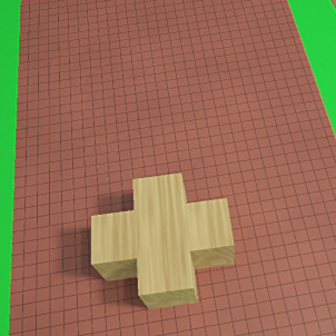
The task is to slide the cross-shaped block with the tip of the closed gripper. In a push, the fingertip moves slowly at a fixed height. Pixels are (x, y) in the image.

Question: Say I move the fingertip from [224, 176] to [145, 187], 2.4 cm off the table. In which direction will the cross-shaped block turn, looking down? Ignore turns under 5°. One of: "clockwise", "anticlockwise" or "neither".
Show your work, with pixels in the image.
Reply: In the image, it goes mostly left.
The center of mass is at [165, 240]. Projected to the push's height, it's at [163, 236].
The push's line passes above the center of mass.
Pushing left, above the center of mass, turns it counterclockwise.
Answer: anticlockwise
